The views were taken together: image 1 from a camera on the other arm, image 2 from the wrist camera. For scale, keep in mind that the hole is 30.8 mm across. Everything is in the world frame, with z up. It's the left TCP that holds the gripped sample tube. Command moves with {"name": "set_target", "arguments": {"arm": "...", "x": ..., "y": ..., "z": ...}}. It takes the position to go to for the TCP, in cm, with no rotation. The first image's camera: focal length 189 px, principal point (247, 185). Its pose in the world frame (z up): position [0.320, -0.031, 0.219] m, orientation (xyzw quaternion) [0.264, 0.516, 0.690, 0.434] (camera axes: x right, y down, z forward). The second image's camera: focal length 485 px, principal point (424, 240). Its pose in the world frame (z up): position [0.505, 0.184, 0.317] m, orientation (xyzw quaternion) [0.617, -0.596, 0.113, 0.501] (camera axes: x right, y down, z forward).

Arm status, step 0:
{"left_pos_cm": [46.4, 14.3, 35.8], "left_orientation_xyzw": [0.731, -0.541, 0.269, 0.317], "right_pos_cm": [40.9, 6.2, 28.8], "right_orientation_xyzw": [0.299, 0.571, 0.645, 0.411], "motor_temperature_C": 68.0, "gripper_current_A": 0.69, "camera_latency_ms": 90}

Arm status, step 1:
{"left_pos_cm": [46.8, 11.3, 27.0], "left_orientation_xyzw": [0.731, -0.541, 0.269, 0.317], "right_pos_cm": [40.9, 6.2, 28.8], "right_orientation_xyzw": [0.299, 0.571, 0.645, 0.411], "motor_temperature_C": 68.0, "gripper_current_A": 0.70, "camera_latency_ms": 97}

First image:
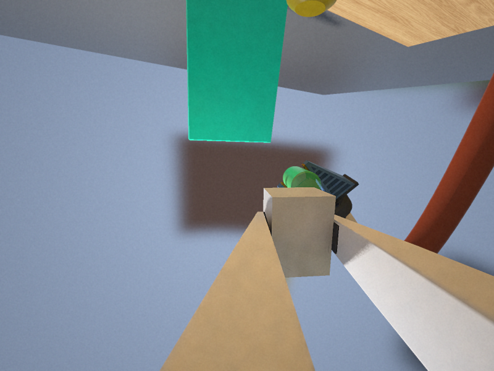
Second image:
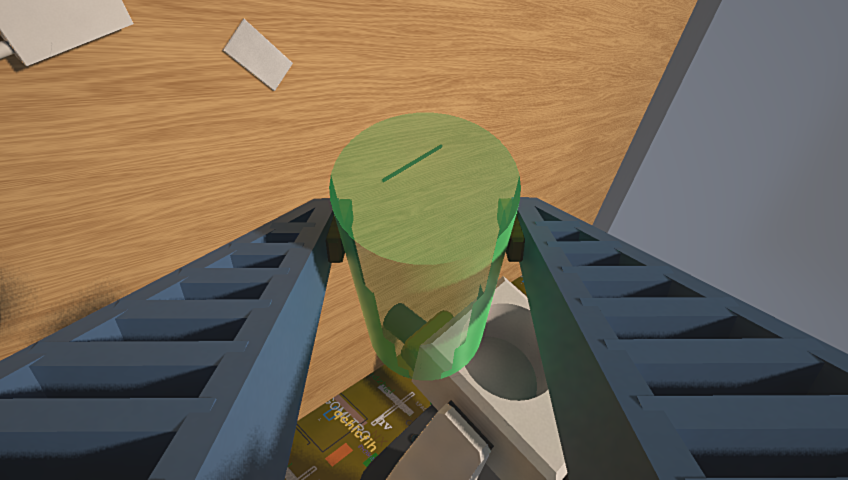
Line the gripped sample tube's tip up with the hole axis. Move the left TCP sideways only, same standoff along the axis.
{"name": "set_target", "arguments": {"arm": "left", "x": 47.6, "y": 9.0, "z": 28.6}}
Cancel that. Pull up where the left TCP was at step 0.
[46.4, 14.3, 35.8]
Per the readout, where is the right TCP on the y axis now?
6.2
